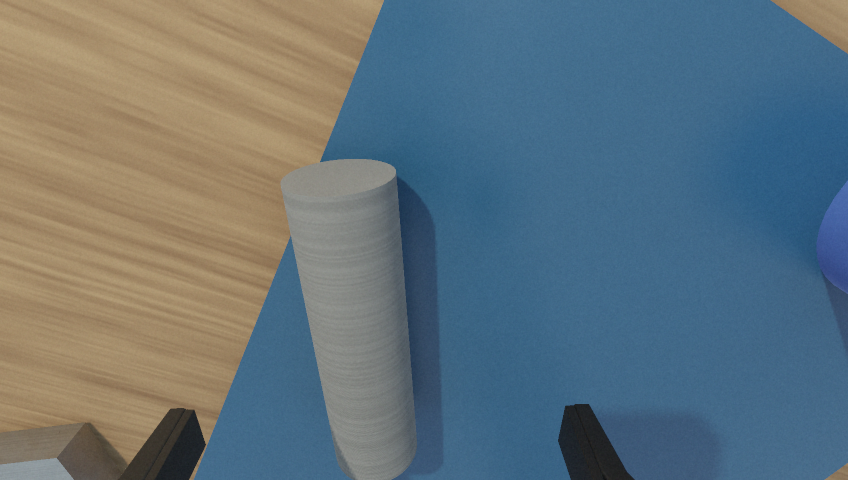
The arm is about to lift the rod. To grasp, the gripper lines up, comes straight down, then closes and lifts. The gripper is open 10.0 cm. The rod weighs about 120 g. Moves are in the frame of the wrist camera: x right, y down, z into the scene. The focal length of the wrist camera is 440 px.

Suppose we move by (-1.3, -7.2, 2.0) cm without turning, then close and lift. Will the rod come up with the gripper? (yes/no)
yes

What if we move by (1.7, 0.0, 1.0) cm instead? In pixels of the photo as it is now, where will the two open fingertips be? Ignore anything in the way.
(275, 411) and (606, 408)

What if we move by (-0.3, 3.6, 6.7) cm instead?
(274, 445) and (506, 442)
